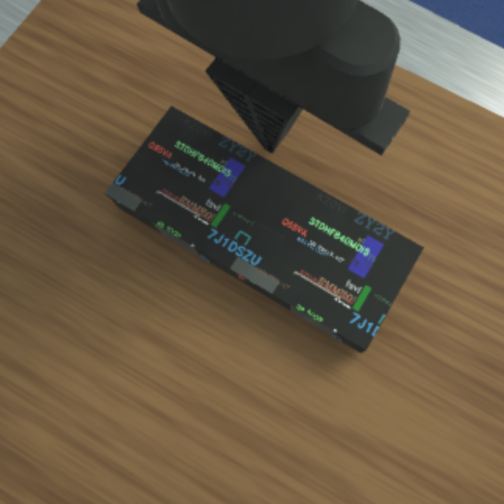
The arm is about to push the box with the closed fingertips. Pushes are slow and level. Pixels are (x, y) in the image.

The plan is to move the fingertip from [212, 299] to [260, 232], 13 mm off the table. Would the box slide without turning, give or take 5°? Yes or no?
Yes
